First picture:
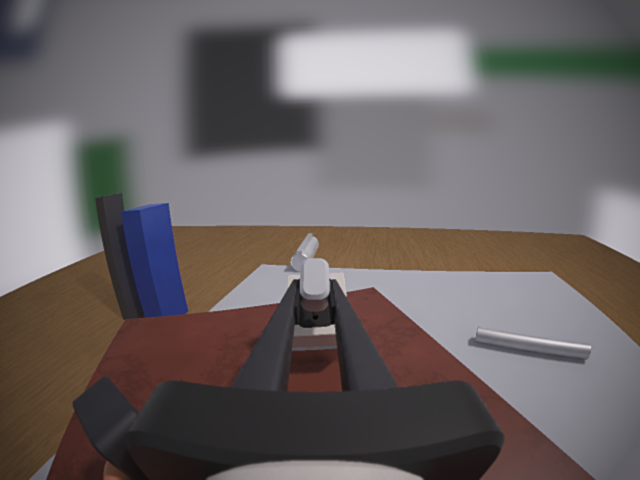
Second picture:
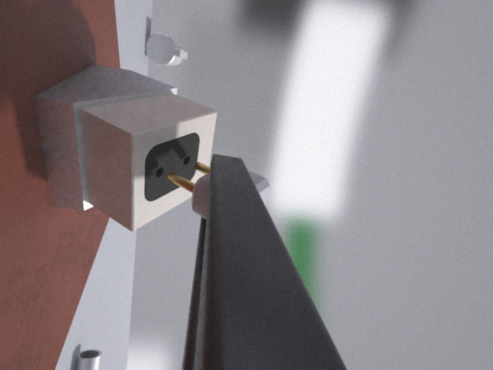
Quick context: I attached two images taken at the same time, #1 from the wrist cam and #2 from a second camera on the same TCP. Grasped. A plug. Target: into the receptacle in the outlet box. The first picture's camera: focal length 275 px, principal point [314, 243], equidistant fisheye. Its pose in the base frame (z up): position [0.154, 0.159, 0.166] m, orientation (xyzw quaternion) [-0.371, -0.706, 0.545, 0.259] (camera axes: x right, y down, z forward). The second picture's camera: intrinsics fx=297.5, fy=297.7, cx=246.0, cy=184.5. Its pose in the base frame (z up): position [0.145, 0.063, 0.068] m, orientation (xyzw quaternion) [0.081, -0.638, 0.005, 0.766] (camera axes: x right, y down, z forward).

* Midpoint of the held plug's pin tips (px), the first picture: [314, 302]
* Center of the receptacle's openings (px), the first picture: [314, 306]
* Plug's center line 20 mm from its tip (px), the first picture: [314, 290]
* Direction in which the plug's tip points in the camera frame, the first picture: [0.00, 0.61, 0.79]
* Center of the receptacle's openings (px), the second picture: [174, 166]
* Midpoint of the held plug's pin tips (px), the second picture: [184, 170]
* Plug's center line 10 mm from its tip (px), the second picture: [200, 178]
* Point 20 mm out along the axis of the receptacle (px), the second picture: [206, 182]
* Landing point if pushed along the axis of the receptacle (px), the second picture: [175, 165]
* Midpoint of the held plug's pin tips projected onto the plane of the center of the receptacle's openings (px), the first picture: [314, 305]

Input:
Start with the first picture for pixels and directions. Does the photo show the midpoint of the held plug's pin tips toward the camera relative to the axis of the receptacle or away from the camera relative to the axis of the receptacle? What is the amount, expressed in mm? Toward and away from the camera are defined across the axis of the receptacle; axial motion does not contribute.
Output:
1 mm away

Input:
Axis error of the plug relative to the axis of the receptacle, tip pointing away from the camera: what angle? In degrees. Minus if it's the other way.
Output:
0

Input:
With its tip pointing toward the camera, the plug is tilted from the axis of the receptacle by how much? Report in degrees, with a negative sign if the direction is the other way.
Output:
0

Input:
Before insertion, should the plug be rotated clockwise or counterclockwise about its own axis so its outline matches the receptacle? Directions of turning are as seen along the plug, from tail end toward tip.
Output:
Counterclockwise
